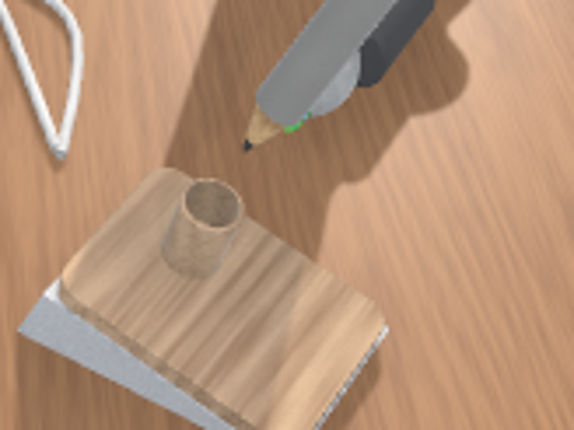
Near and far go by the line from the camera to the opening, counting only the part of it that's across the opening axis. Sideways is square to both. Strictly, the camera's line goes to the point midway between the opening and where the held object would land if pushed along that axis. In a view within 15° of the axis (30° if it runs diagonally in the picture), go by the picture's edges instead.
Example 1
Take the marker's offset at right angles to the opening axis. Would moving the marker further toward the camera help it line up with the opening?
Yes
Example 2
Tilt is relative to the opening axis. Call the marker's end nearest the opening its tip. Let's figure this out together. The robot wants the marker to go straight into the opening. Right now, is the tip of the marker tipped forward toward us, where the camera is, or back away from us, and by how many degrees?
Forward toward us, 11.9 degrees.
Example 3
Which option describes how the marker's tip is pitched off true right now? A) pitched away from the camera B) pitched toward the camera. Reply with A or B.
B
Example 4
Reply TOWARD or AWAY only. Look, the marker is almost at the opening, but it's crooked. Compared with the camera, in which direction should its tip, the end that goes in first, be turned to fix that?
AWAY
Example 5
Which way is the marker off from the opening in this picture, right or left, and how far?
Right, 2.7 mm
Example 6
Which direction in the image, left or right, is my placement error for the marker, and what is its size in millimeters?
Right, 2.7 mm
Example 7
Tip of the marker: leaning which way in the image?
Left
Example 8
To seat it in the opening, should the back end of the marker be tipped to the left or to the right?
left
